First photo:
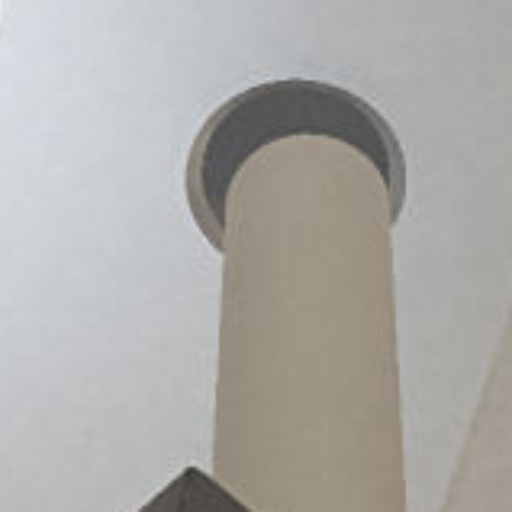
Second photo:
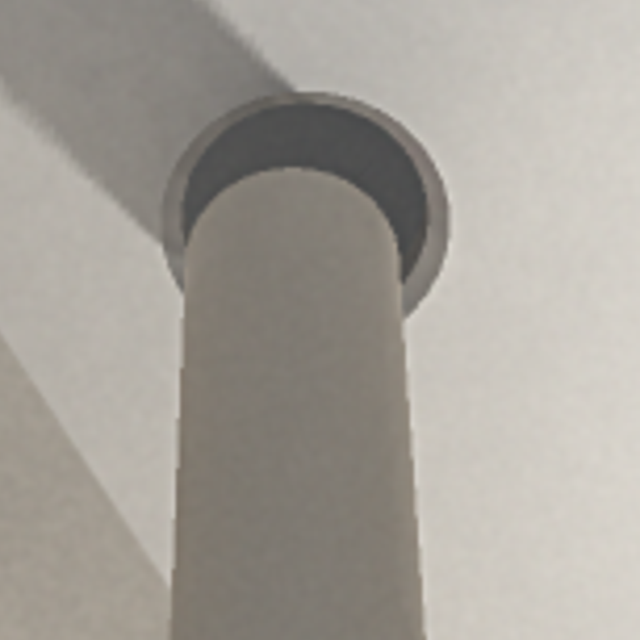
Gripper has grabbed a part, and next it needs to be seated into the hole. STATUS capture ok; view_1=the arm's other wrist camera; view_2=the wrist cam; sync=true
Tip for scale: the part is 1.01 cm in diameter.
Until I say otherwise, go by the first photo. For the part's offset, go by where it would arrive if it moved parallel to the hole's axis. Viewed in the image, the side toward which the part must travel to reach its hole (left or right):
Left
